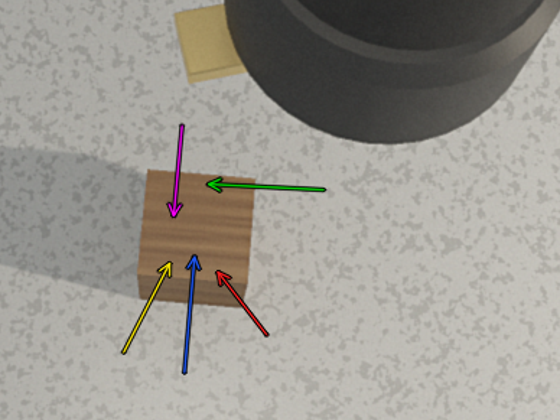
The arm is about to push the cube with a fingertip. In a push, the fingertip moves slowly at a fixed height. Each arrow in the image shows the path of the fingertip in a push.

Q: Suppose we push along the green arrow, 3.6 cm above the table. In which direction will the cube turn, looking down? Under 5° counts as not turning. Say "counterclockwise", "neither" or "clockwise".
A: counterclockwise
